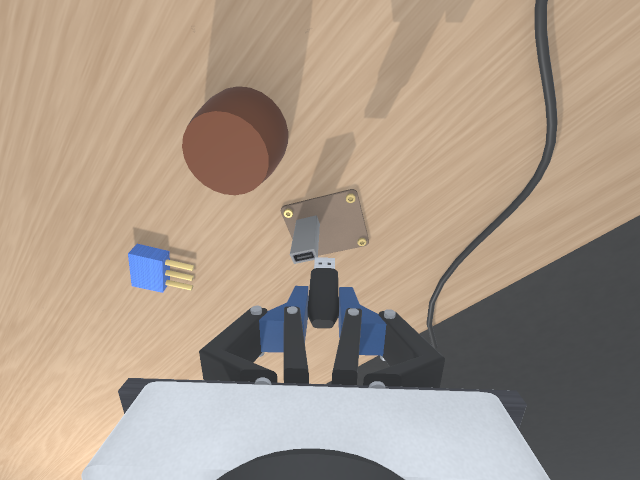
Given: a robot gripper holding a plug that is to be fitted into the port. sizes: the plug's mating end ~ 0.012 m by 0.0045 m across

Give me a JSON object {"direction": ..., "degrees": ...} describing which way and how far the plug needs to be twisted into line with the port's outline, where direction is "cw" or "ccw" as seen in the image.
{"direction": "ccw", "degrees": 17}
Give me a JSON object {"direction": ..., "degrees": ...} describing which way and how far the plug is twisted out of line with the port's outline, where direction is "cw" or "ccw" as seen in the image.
{"direction": "cw", "degrees": 17}
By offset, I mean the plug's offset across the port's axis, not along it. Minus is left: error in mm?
13 mm
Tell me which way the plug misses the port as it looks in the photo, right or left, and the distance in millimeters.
Right, 13 millimeters
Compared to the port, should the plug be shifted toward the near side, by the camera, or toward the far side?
Toward the far side, 5 mm.
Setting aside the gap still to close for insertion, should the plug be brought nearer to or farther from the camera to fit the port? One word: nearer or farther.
farther
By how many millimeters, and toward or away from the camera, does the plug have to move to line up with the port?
5 mm away from the camera.
